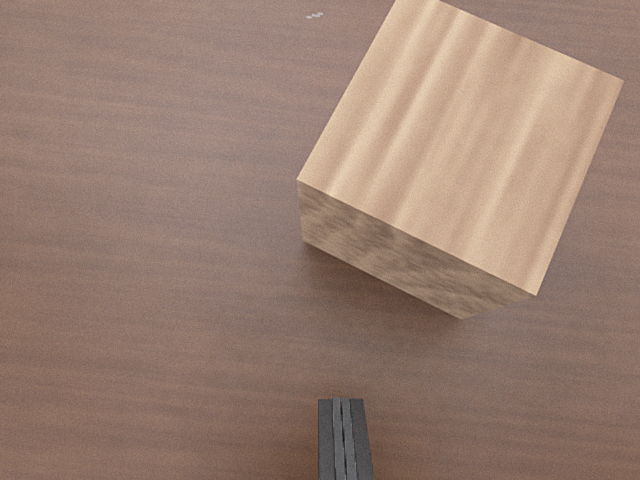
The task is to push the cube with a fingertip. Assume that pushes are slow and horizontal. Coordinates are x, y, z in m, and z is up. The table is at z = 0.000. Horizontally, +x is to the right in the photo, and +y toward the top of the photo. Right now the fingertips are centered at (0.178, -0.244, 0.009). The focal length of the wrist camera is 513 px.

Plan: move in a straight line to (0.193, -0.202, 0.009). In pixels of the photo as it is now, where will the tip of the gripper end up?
(403, 240)

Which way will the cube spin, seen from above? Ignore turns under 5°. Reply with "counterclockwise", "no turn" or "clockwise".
no turn
